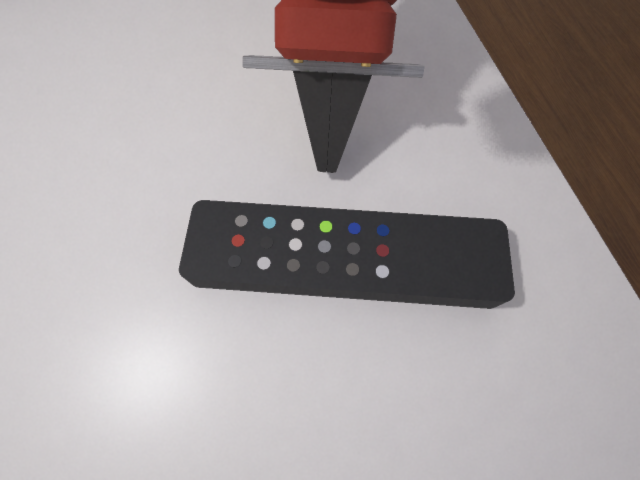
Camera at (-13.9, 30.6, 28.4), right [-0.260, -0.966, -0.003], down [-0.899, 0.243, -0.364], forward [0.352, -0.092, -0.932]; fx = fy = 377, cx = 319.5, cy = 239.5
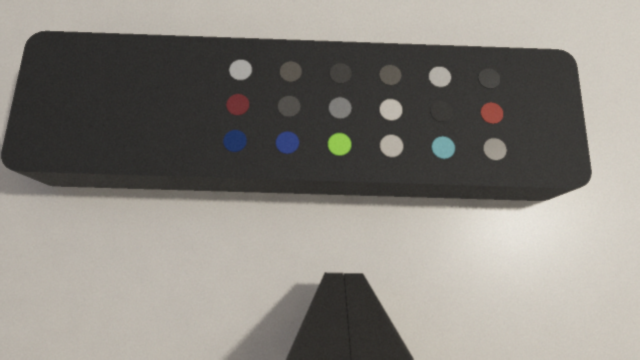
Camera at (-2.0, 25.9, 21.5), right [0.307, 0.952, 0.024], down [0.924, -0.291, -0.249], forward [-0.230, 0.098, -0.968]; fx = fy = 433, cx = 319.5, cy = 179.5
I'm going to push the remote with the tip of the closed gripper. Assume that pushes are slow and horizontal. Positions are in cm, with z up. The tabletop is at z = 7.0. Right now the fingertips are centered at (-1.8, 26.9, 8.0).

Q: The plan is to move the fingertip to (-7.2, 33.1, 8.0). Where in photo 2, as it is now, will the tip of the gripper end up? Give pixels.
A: (463, 77)

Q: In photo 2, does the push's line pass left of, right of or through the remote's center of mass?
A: Right of it

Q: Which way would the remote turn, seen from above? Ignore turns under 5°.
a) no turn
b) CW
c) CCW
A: c

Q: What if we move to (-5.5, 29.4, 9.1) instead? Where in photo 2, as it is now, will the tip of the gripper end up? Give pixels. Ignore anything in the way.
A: (384, 138)

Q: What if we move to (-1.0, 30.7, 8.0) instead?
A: (468, 270)

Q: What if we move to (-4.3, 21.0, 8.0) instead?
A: (130, 268)

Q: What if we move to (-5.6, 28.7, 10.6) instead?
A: (367, 124)
